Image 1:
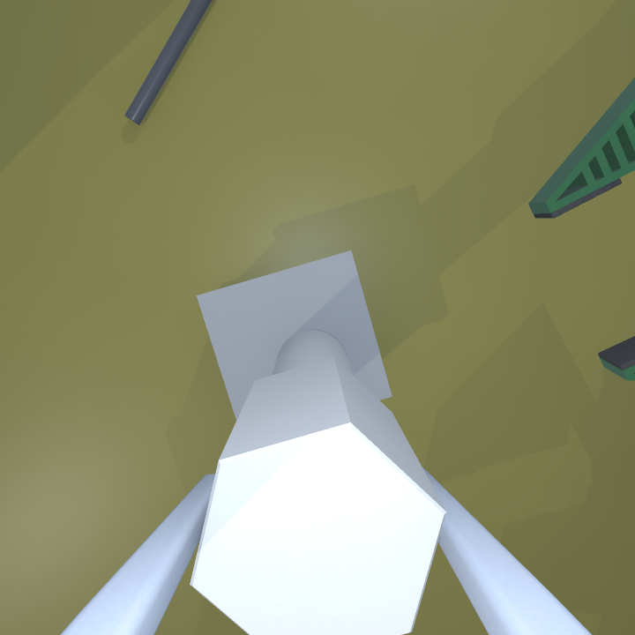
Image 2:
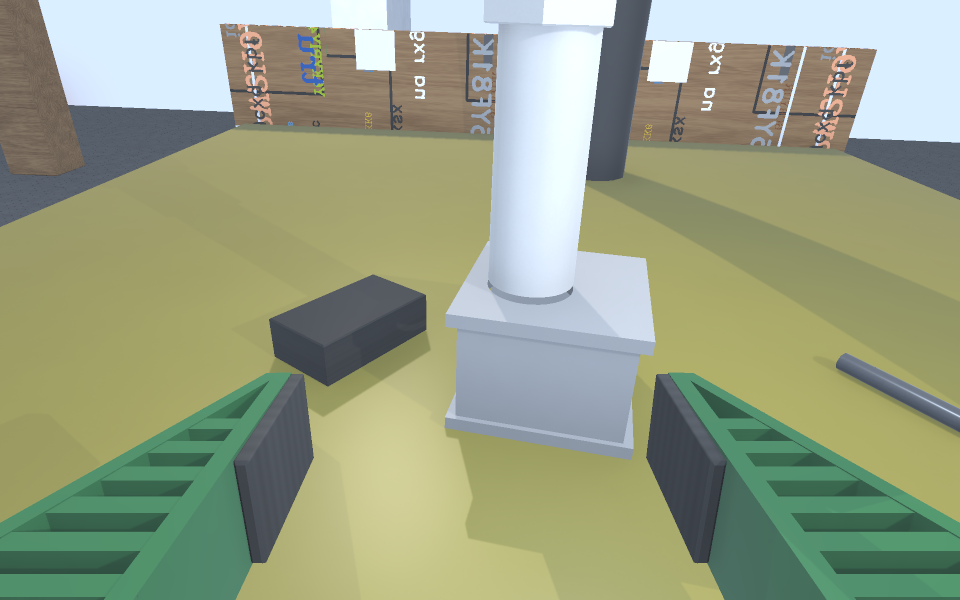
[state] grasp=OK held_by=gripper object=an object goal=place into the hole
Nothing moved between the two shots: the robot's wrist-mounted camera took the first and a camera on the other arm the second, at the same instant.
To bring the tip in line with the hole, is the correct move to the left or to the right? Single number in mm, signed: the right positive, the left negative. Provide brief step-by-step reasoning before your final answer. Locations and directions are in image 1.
Tip at (312,365), hole at (312,364)
Gap along the axis ≈ 2.7 mm
Pushed straight in, it lands at (312,364)
Its miss has a component of 0.0 px to the left
Scale that way ≈ 2.26 px/mm
Offset = 0.0 / 2.26 = 0.0 mm
=> 0.0
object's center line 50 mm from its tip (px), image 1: (313,397)
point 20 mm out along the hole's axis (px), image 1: (312,374)
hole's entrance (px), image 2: (530,285)
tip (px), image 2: (530,278)
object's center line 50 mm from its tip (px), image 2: (541,140)
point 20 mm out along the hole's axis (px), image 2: (534,234)
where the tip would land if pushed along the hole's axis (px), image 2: (530,285)
